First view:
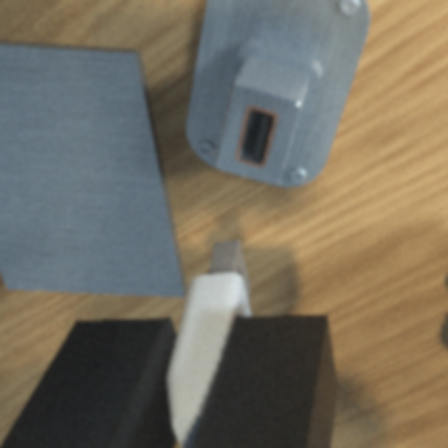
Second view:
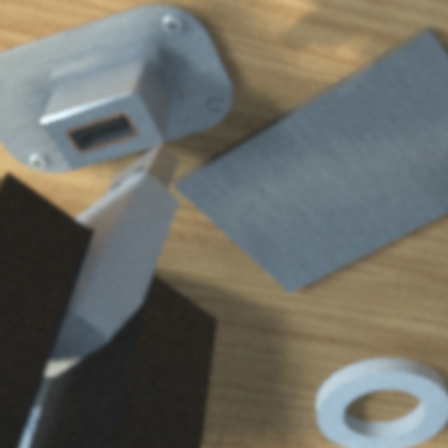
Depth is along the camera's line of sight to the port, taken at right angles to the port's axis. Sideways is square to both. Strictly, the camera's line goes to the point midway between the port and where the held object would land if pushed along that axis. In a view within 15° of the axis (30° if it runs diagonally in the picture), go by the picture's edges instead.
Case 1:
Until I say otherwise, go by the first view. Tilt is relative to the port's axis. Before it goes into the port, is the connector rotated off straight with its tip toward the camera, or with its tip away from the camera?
It's rotated with its tip away from the camera.

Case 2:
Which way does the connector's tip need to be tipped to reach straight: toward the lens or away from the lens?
Toward the lens, by 4.2°.

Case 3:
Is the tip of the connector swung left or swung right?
It's swung left.

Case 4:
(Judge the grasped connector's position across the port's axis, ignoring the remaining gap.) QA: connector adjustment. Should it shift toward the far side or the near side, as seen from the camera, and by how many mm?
Near side, 15 mm

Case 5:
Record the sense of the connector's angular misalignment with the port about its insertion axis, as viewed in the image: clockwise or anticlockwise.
anticlockwise

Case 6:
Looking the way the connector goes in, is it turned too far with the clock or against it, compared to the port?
Against it

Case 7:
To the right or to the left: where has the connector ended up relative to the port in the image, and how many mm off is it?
To the right, 5 mm

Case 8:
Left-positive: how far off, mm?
-5 mm
